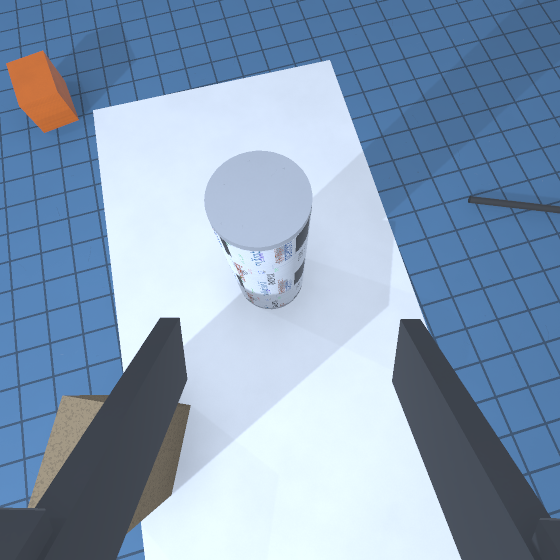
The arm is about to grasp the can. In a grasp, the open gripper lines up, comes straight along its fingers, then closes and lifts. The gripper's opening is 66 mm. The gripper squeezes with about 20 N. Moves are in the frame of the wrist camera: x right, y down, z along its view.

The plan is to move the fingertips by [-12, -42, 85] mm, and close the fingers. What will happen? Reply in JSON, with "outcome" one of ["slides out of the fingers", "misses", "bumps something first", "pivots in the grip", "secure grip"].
{"outcome": "secure grip"}

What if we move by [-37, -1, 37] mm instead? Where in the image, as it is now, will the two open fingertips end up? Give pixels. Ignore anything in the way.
[118, 328] and [277, 329]

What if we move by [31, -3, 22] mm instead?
[281, 327] and [459, 328]

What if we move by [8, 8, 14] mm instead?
[217, 363] and [405, 365]
